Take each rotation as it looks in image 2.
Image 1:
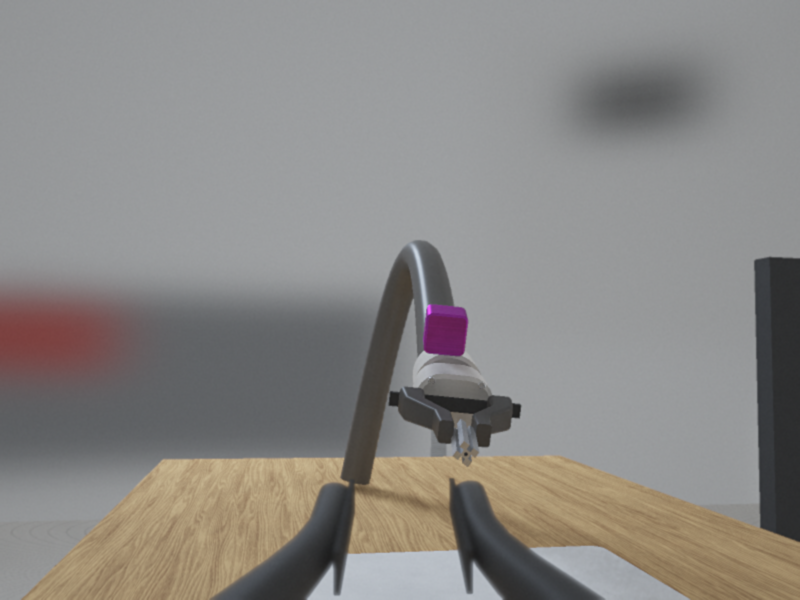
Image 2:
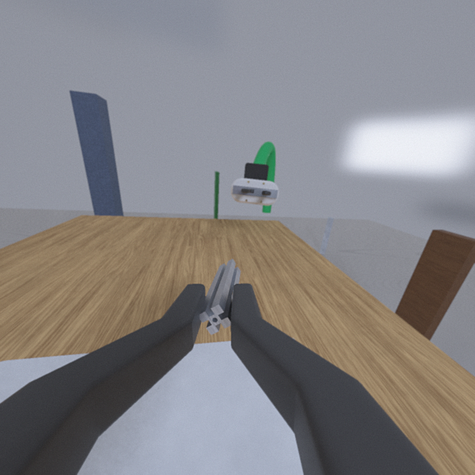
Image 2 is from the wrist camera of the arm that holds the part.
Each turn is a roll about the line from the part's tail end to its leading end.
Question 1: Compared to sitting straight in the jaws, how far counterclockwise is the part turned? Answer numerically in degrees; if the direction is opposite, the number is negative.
31

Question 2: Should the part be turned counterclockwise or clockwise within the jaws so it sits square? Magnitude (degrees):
clockwise, 31 degrees

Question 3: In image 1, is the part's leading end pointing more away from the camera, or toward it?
toward
